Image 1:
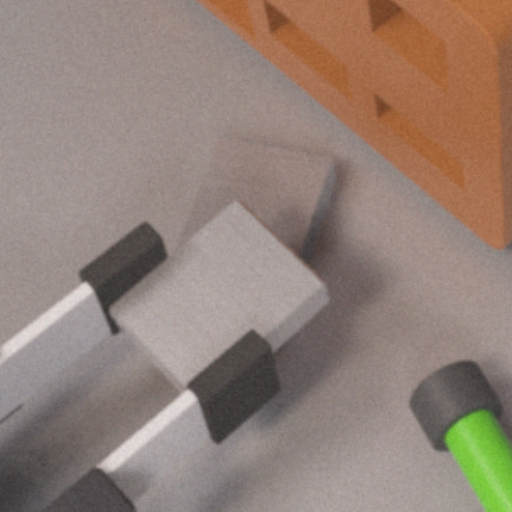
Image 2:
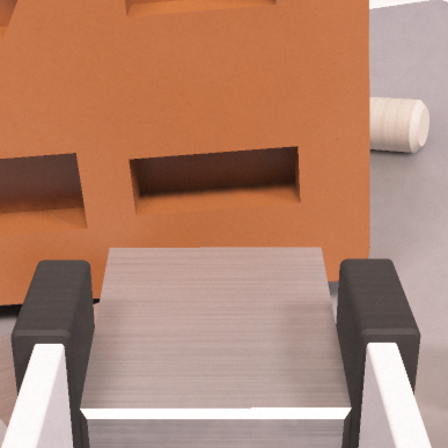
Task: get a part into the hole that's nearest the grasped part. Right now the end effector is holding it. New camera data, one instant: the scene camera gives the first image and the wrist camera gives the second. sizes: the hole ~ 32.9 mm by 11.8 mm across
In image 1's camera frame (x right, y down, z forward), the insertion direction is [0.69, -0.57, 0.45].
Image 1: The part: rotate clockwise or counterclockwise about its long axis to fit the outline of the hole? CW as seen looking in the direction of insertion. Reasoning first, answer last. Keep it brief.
Across its leading end, its midline runs from (244, 209) to (326, 287)
Matched to the hole, that would run from (245, 211) to (325, 285)
So it's rolled about 4° clockwise
Answer: counterclockwise
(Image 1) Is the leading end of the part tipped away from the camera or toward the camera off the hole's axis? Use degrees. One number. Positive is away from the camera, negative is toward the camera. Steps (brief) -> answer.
If it were straight, the part would be seen about 75° from end-on
It's seen about 80° from end-on
Its rear end leans 80 - 75 = 5° away from the camera, so its leading end points toward the camera
Answer: -5
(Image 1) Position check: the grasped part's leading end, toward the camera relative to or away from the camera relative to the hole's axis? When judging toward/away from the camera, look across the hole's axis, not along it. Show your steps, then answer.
Image 1: leading end at (285, 248), hole at (419, 141)
Image 2: leading end at (215, 275), hole at (215, 181)
Let g be the gap along the axis, d the offset away from image 1's camera, and s the offset downward in image 1
s ≈ -0.6 mm
In image 1 it looks 41.5 mm out along the axis: 0.93 g + 0.36 d = 41.5
In image 2 it looks 14.4 mm out along the axis: 0.35 g + 0.85 d + 0.39 s = 14.4
Solving: g = 45.2 mm, d = -1.4 mm
Answer: toward
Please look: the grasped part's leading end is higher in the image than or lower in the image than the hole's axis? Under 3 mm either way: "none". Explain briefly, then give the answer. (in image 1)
Leading end at (285, 248), hole at (419, 141)
Gap along the axis ≈ 44.9 mm
Pushed straight in, it lands at (418, 138)
Its miss has a component of 2.4 px up in the image
Scale that way ≈ 3.89 px/mm
Offset = 2.4 / 3.89 = 0.6 mm
Answer: none
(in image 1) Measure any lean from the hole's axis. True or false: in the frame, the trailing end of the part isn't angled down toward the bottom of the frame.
False
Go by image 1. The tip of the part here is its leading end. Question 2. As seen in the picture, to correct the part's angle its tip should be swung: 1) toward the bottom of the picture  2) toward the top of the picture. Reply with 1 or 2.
1
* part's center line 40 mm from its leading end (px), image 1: (156, 362)
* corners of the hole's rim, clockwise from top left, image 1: (373, 92), (462, 165), (464, 190), (377, 119)
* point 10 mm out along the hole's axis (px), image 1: (390, 164)
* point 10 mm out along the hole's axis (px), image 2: (215, 200)
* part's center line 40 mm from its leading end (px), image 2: (215, 446)
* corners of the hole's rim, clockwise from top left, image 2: (128, 159), (298, 146), (300, 203), (135, 215)
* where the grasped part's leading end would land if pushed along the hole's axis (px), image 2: (214, 175)
